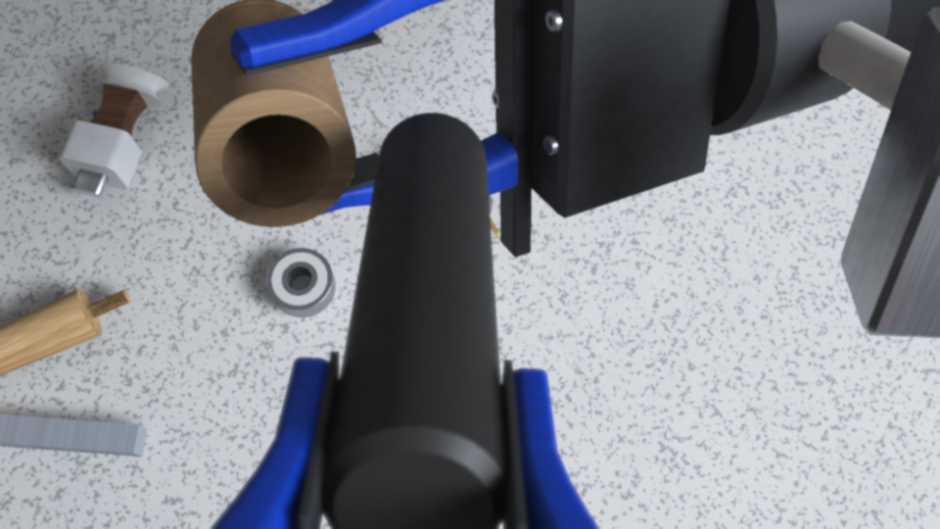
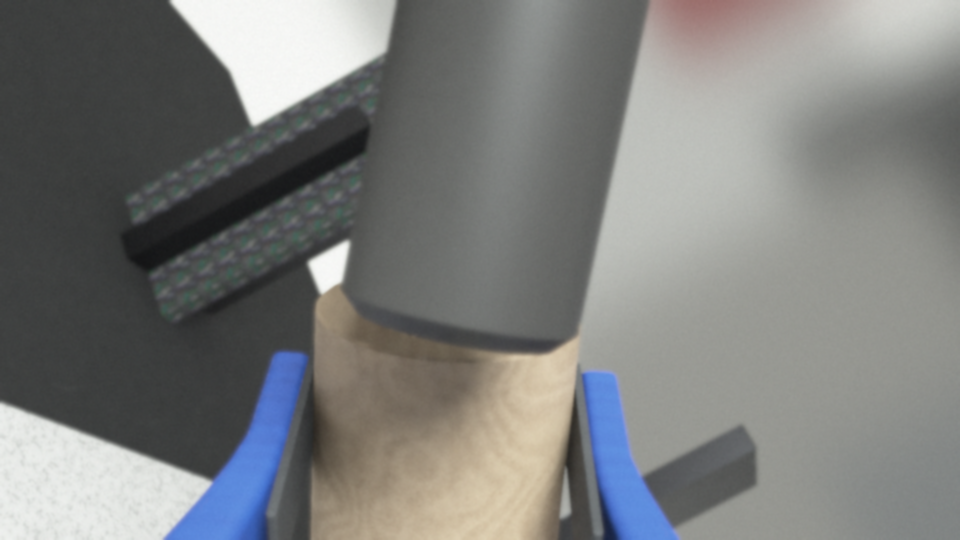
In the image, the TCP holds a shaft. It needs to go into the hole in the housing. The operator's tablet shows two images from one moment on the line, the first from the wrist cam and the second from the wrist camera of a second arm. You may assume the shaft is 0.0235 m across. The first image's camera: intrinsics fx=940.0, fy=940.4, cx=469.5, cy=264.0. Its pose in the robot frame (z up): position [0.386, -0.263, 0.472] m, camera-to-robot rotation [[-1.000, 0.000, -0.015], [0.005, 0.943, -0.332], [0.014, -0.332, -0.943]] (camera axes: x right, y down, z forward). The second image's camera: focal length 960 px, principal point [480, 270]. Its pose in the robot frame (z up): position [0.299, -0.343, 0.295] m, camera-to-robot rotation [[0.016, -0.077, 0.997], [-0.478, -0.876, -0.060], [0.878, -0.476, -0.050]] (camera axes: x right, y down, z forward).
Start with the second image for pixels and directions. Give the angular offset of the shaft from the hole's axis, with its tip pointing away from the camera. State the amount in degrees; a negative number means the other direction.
-13
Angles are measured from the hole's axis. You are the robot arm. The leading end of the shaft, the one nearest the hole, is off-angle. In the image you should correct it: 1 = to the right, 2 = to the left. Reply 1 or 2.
1
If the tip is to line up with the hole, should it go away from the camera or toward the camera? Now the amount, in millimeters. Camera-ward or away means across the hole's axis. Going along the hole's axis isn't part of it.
away, 33.1 mm
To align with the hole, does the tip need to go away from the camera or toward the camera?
away
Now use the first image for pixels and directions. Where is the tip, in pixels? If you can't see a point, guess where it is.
[432, 159]
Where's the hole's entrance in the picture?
[277, 162]
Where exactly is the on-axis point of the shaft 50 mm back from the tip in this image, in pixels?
[426, 278]
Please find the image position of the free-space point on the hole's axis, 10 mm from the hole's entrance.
[281, 186]
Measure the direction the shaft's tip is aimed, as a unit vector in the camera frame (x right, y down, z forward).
[-0.01, -0.51, 0.86]
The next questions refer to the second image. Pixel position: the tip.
[455, 329]
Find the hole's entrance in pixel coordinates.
[449, 307]
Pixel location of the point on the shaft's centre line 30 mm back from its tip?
[518, 22]
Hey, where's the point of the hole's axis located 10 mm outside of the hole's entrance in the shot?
[454, 234]
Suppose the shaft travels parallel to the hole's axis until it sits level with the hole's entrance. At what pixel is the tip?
[449, 421]
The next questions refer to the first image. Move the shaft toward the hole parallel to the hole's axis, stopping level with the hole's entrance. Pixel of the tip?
[423, 137]
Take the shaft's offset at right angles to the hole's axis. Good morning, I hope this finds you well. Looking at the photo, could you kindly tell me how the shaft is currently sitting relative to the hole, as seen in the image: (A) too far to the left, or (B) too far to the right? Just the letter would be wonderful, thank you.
B
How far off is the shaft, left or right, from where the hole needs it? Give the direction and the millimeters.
32.9 mm right
